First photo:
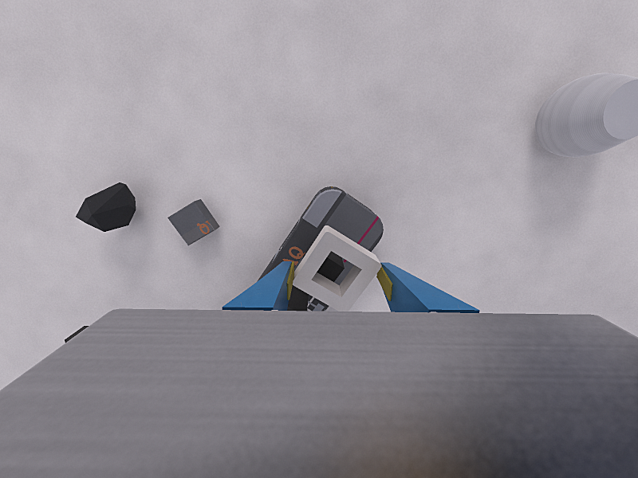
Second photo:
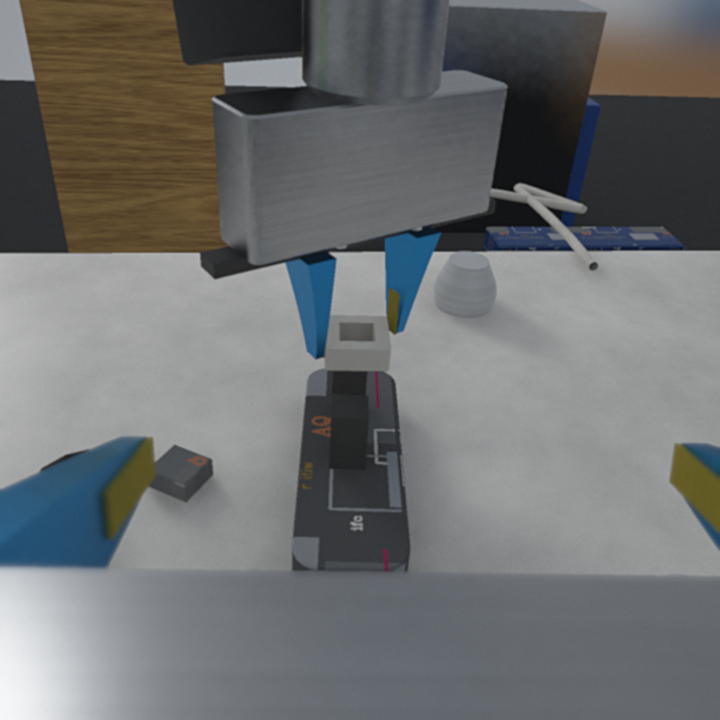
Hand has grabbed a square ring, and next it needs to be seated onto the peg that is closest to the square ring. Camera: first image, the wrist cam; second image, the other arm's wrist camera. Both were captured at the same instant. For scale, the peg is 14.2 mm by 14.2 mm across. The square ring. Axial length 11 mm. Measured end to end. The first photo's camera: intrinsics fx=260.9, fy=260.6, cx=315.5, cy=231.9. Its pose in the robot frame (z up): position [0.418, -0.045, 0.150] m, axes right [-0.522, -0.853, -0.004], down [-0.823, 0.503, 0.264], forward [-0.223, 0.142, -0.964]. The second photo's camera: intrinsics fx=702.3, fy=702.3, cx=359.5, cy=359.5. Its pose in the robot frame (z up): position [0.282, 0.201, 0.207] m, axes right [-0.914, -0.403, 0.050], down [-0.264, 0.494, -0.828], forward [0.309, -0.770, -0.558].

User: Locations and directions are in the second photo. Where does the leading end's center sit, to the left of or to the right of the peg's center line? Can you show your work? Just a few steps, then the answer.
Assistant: Leading end at [355, 353], peg at [350, 361]
Gap along the axis ≈ 0.1 mm
Pushed straight on, it lands at [355, 353]
Its miss has a component of 5.3 px to the right
Scale that way ≈ 2.38 px/mm
Offset = 5.3 / 2.38 = 2.2 mm
=> right
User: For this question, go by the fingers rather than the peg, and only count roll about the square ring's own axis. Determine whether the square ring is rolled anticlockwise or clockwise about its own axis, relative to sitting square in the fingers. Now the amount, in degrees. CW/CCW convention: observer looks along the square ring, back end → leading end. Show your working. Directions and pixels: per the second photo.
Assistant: Across its leading end, its midline runs from [324, 352] to [387, 353]
Square in the fingers, that would run from [329, 362] to [381, 344]
So it's rolled about 32° clockwise
=> clockwise, 32°
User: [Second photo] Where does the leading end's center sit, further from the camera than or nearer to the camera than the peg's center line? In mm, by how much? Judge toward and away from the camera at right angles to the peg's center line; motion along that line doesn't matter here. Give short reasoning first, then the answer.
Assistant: The second photo: leading end at [355, 353], peg at [350, 361]
The first photo: leading end at [334, 264], peg at [322, 272]
Let g be the gap along the axis, d the offset away from the second photo's camera, and s the offset to the right in the second photo
s ≈ 2.2 mm
In the second photo it looks 3.6 mm out along the axis: 0.83 g + 0.56 d = 3.6
In the first photo it looks -3.2 mm out along the axis: 0.41 g - 0.71 d + 0.57 s = -3.2
Solving: g = 0.1 mm, d = 6.3 mm
=> further, 6.3 mm
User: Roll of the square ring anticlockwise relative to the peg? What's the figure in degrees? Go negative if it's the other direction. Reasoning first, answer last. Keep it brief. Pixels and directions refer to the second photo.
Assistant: Across its leading end, its midline runs from [324, 352] to [387, 353]
Matched to the peg, that would run from [324, 352] to [387, 354]
So it's rolled about 2° anticlockwise
=> 2
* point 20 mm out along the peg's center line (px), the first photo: [323, 294]
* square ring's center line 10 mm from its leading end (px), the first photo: [336, 274]
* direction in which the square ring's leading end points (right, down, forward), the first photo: [0.00, -0.26, 0.96]
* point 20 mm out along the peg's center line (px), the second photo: [352, 320]
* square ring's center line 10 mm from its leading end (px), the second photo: [357, 333]
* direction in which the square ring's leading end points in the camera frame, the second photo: [-0.05, 0.83, 0.56]
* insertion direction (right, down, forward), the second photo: [-0.05, 0.83, 0.56]
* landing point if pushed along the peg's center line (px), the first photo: [334, 264]
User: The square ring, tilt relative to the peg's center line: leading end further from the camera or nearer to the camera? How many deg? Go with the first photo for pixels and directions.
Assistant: 0°
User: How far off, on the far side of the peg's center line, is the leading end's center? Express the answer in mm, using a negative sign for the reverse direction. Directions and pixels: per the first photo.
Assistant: -3.1
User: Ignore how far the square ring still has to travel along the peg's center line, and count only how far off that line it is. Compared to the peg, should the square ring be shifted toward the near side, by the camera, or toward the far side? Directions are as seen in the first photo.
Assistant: Toward the far side, 3.1 mm.
